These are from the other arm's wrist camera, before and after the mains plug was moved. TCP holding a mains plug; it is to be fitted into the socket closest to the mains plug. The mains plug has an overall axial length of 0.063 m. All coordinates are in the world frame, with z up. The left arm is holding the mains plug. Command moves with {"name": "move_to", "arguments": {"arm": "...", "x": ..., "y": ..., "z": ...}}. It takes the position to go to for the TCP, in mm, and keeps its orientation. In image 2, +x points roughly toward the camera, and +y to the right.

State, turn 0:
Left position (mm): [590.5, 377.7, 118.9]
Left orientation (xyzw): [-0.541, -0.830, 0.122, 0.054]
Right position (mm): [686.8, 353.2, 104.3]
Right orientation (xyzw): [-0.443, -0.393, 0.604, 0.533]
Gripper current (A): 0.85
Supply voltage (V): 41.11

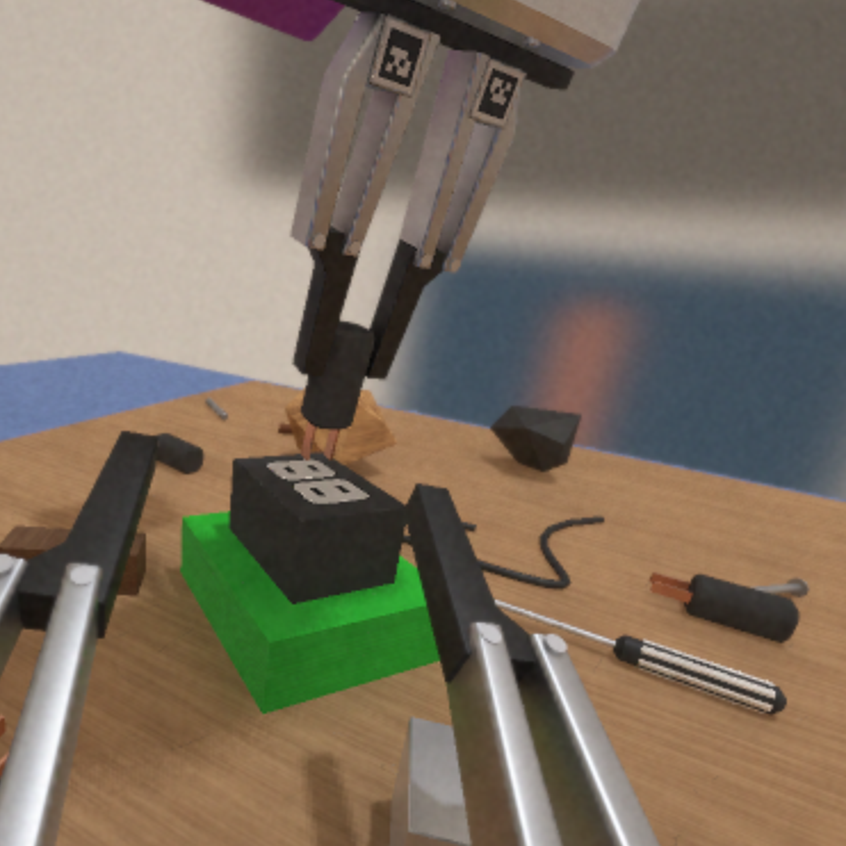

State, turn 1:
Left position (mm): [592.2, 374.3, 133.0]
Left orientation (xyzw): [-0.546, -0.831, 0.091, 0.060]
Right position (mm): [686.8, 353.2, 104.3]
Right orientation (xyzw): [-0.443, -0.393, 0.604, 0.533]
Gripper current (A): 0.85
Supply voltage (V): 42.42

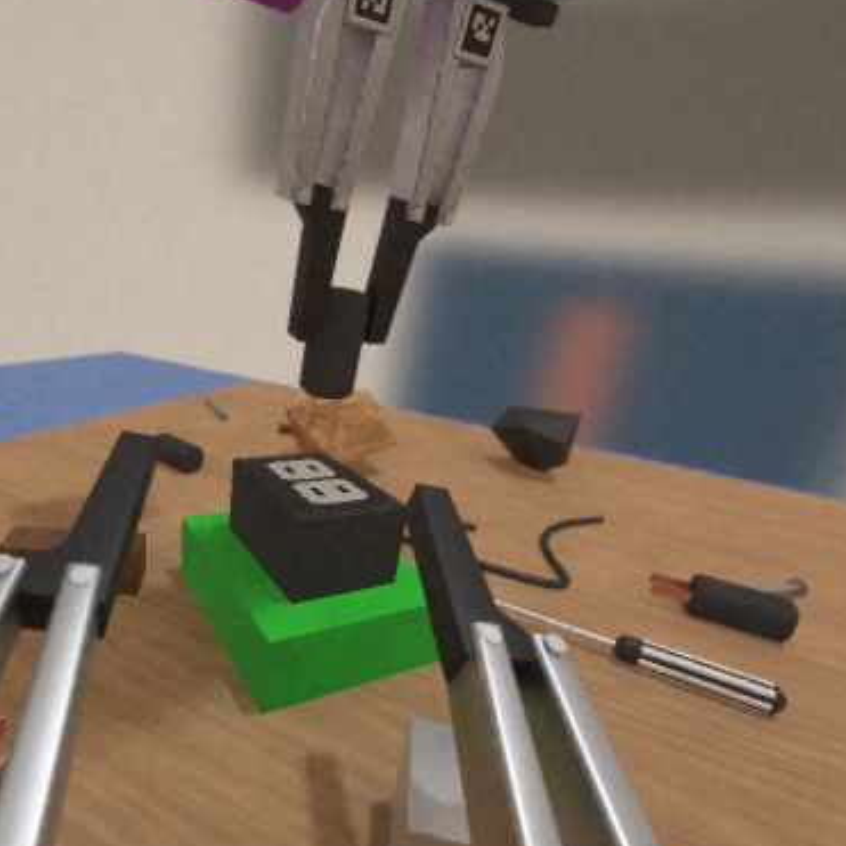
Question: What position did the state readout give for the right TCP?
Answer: [686.8, 353.2, 104.3]
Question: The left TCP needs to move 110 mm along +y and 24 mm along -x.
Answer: {"name": "move_to", "arguments": {"arm": "left", "x": 568.2, "y": 484.3, "z": 133.0}}
